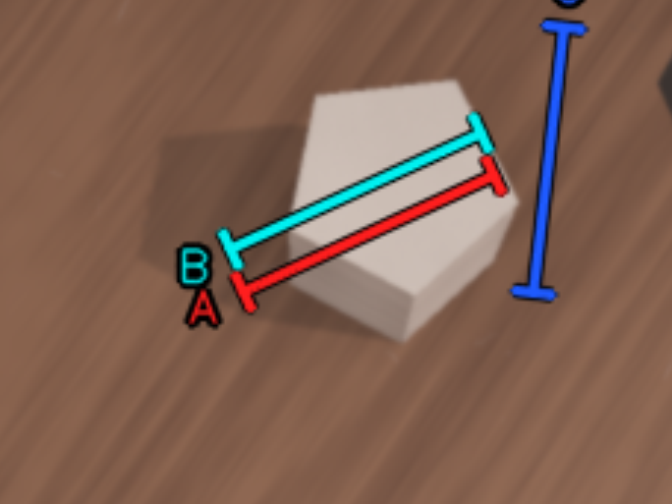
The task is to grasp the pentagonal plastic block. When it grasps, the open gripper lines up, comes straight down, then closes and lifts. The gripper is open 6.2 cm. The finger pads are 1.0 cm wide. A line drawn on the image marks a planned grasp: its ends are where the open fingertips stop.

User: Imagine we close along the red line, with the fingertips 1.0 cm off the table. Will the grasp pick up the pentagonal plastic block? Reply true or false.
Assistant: true
